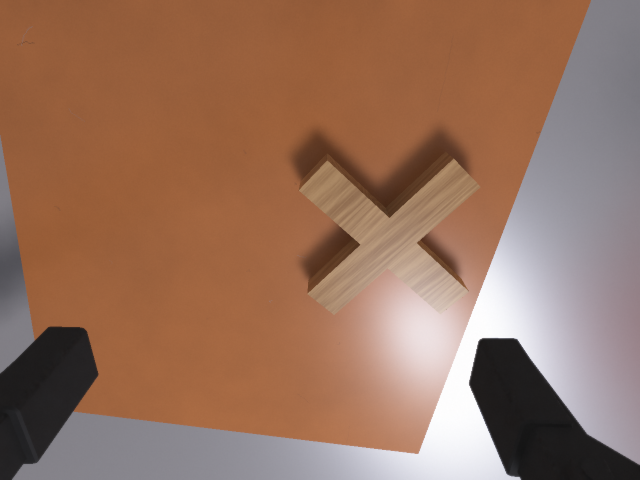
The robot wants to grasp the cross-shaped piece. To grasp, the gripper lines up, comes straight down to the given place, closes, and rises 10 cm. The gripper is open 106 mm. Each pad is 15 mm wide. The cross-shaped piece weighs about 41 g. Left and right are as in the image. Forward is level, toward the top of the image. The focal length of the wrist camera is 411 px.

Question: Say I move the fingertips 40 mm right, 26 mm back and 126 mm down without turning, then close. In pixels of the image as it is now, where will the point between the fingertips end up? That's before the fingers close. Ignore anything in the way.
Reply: [374, 246]

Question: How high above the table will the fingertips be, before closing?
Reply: 5 mm

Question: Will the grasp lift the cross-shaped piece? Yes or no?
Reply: Yes
